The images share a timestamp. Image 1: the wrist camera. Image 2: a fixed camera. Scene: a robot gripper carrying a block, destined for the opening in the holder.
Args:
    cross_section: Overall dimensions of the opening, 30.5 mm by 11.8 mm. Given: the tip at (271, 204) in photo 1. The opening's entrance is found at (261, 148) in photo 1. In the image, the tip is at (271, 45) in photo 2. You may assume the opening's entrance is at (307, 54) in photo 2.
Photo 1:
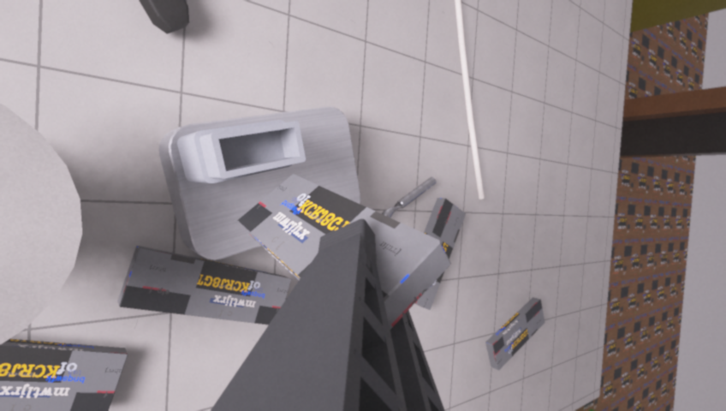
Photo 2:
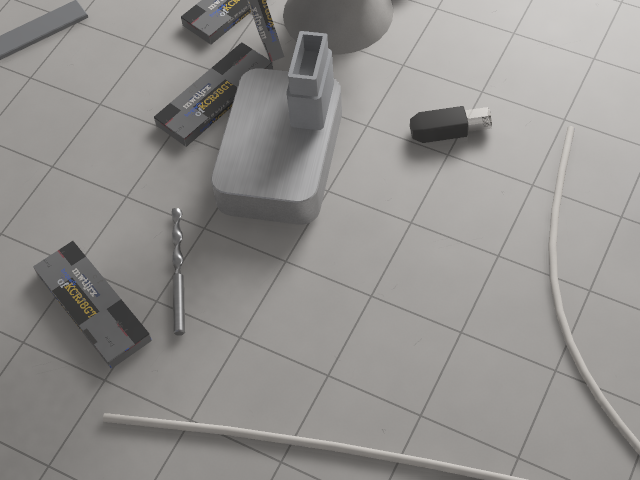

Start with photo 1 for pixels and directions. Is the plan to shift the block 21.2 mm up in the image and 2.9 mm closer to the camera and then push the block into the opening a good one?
No. Swing the block's rear end 11° up in the image, pivoting on its tip. Roll it 28° clockwise, as seen from its rear end. Then make that move, and guide it straight in.
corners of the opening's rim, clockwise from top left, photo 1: (218, 138), (294, 127), (299, 156), (225, 171)
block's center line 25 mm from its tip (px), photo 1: (300, 223)
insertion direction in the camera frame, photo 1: [-0.59, -0.06, 0.80]
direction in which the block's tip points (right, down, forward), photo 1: [-0.56, -0.25, 0.79]
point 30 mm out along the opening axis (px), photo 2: (304, 17)
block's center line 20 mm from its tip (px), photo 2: (262, 19)
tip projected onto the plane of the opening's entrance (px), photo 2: (272, 48)
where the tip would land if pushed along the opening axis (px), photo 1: (269, 203)
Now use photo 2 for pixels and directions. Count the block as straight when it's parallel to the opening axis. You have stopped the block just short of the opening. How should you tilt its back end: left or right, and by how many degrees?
Right, 9°
